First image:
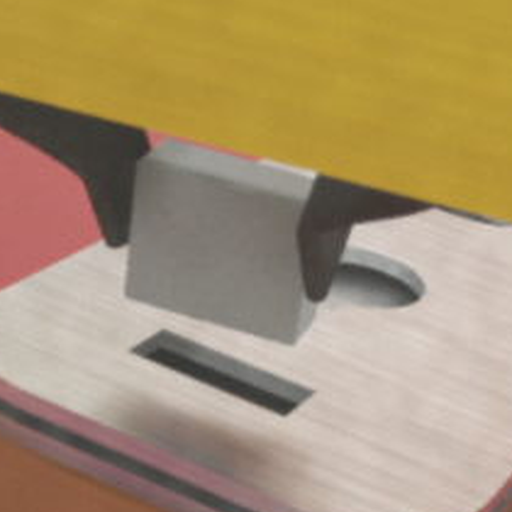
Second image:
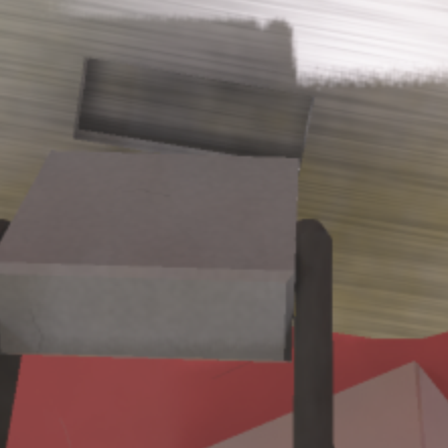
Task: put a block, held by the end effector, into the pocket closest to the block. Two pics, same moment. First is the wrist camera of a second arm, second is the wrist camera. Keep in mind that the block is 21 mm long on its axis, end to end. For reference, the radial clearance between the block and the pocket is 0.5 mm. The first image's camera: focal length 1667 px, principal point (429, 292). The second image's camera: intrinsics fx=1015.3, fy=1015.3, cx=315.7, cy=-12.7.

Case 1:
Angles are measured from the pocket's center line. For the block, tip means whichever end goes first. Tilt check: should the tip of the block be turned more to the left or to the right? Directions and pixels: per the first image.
left
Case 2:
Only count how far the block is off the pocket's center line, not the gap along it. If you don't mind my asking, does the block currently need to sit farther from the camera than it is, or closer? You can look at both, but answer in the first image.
farther
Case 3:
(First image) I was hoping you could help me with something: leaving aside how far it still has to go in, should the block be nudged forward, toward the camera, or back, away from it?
back
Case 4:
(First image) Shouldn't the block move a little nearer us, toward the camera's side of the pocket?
No
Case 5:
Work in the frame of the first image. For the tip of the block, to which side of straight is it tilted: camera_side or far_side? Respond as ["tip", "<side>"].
["tip", "far_side"]
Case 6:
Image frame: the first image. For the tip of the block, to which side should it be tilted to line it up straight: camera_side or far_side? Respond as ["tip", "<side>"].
["tip", "camera_side"]
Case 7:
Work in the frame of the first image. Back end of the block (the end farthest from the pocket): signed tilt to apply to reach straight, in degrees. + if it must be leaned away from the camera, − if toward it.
3°
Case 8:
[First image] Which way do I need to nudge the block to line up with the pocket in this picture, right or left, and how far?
Right, 2 mm
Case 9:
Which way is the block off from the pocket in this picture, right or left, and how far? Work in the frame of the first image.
Left, 2 mm
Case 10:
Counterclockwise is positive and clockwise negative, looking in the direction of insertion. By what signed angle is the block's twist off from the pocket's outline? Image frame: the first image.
+9°
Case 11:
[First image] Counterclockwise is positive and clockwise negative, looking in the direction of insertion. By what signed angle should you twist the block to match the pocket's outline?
-9°
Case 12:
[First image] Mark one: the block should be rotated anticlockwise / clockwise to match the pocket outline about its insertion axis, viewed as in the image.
clockwise
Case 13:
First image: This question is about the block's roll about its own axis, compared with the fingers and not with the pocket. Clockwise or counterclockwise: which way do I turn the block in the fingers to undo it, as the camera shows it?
counterclockwise
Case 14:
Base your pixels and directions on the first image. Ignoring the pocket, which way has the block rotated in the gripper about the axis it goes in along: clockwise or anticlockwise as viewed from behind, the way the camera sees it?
clockwise
